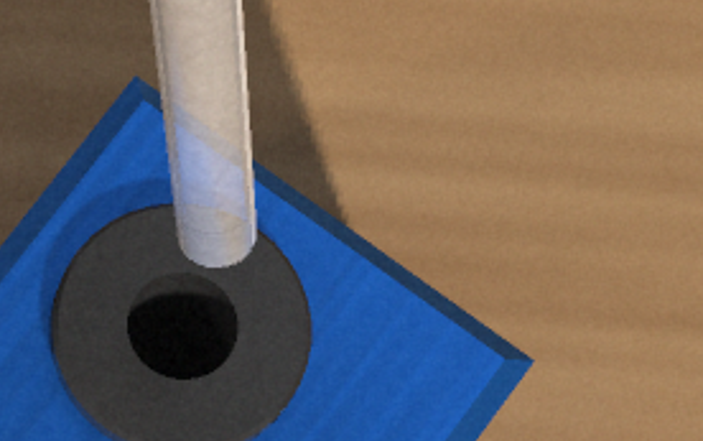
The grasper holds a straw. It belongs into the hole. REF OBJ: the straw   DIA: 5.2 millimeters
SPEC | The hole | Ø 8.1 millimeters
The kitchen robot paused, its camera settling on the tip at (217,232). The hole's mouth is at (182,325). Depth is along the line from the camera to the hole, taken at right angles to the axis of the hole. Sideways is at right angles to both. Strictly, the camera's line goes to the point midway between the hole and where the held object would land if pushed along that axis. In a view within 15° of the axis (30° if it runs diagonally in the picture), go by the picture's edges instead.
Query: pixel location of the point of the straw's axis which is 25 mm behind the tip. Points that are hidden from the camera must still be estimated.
(198,26)
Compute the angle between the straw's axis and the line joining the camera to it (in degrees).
29 deg
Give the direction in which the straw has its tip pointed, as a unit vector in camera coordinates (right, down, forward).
[0.17, 0.41, 0.89]
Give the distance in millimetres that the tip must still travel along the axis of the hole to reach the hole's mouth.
18.4 mm
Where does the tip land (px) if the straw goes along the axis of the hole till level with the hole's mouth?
(182,306)
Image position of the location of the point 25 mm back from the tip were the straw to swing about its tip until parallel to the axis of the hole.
(276,106)
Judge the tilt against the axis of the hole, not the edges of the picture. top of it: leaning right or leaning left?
left
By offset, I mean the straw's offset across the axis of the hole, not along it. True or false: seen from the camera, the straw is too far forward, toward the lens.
False
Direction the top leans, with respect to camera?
Away from the camera.
